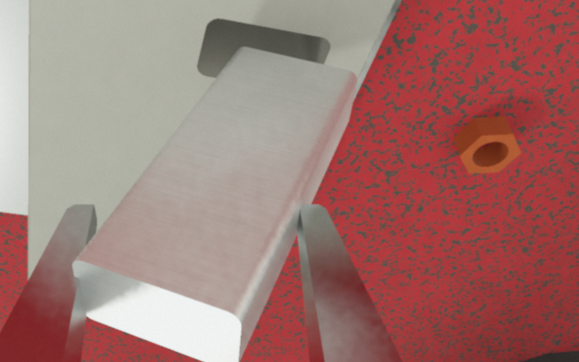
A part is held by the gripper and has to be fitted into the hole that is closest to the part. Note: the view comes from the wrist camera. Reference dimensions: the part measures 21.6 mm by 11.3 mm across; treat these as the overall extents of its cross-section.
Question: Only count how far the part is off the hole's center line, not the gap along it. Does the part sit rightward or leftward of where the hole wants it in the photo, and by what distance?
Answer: Rightward, 4.6 mm
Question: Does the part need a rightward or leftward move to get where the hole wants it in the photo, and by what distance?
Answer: Leftward, 4.6 mm
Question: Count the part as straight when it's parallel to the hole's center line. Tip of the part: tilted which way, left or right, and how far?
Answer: 22° to the right
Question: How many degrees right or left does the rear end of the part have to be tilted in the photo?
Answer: 22° right.
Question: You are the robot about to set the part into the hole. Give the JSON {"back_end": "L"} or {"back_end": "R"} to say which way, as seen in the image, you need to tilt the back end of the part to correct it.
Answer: {"back_end": "R"}
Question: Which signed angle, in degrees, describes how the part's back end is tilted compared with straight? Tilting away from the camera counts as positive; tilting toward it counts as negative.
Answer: -9°
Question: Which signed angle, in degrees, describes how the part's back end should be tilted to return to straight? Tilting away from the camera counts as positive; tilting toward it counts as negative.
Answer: +9°
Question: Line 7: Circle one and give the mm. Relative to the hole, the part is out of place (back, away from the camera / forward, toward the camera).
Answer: Back, away from the camera, 2.0 mm
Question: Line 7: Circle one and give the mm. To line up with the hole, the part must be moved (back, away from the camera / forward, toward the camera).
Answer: Forward, toward the camera, 2.0 mm
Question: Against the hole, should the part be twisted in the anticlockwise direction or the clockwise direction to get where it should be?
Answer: clockwise
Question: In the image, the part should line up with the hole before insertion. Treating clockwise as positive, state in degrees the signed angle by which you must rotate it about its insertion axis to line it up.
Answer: +12°
